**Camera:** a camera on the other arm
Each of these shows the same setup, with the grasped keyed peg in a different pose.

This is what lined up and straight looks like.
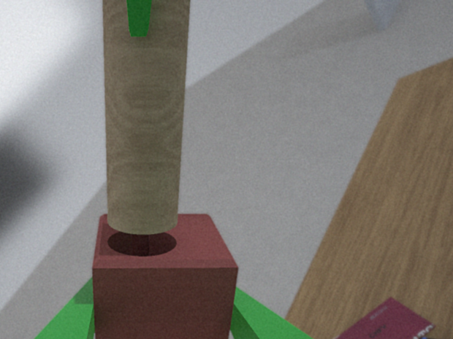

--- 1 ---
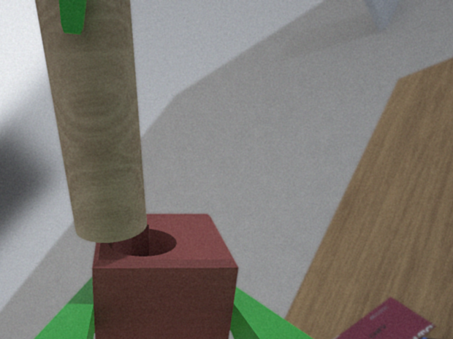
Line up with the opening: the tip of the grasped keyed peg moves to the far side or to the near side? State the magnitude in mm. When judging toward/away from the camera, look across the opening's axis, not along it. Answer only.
4.1 mm to the far side

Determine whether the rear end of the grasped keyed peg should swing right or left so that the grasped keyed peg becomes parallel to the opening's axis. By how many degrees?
5° right

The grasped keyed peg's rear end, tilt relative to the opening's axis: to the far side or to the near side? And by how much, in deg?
4° to the near side

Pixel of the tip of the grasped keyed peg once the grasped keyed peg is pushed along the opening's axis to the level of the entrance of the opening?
(111, 246)

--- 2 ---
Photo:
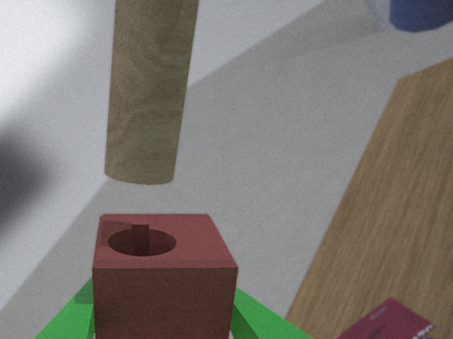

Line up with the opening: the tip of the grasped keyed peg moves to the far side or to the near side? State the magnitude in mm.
6.5 mm to the near side

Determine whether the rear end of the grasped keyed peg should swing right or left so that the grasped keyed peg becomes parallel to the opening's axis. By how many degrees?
5° left

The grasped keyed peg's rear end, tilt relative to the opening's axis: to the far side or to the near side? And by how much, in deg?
1° to the far side

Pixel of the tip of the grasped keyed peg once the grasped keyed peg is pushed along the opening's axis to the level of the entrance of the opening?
(138, 233)

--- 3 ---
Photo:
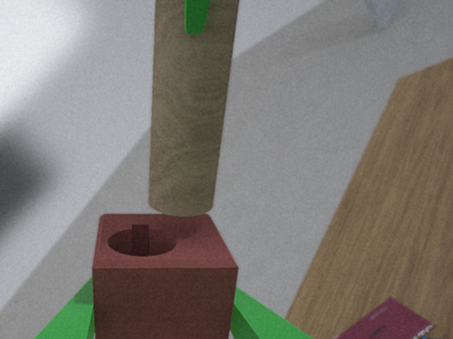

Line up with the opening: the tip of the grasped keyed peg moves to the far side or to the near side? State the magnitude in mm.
12.8 mm to the near side

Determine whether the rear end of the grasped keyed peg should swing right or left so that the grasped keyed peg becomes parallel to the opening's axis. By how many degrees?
1° left

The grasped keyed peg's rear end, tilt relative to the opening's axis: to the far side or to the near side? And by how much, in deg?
5° to the near side

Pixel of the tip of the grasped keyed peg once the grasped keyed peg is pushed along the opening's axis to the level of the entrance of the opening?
(178, 227)
